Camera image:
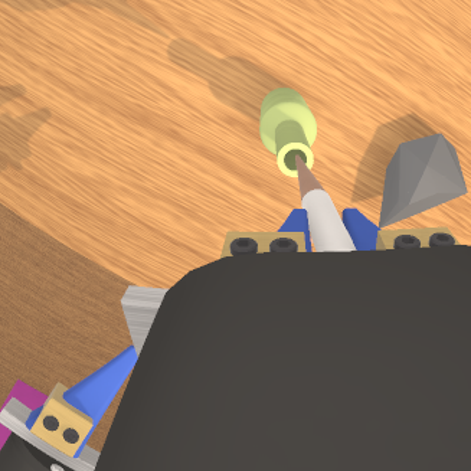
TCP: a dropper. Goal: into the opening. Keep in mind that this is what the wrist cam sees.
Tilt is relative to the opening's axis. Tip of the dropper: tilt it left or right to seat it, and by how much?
Right by 3°

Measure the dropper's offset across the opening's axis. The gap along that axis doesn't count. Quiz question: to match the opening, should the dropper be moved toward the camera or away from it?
Away from it
